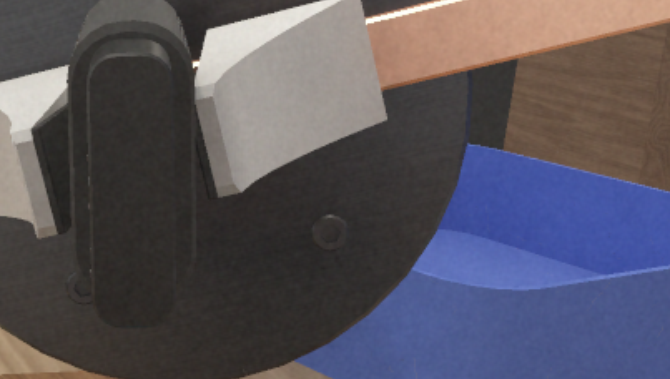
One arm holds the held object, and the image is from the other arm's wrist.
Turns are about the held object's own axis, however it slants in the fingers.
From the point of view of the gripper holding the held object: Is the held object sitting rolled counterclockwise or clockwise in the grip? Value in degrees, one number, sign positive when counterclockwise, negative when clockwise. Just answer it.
+13
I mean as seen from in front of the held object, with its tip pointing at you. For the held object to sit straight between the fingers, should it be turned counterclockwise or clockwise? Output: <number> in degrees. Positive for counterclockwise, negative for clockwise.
+13
